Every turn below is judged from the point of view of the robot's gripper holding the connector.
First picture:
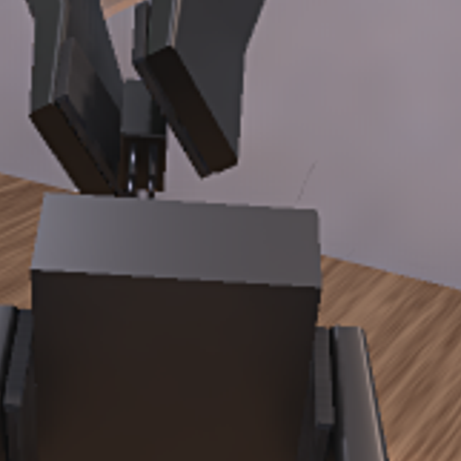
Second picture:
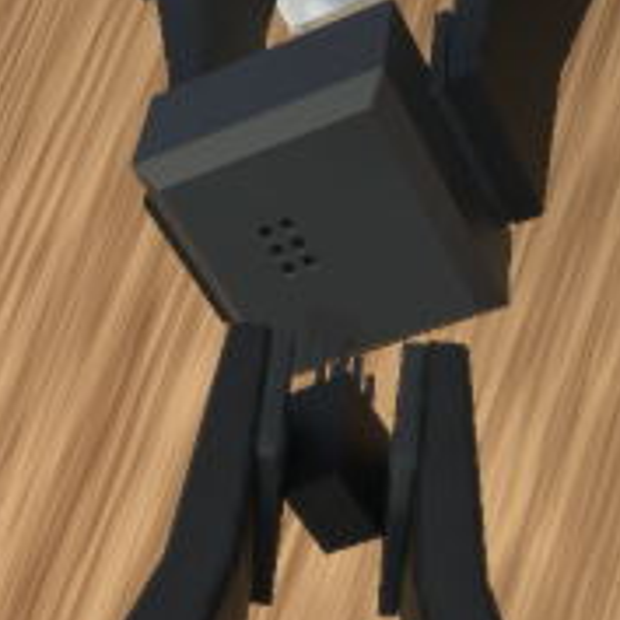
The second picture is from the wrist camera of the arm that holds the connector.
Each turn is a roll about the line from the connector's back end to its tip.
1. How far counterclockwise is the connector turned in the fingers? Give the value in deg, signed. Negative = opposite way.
32
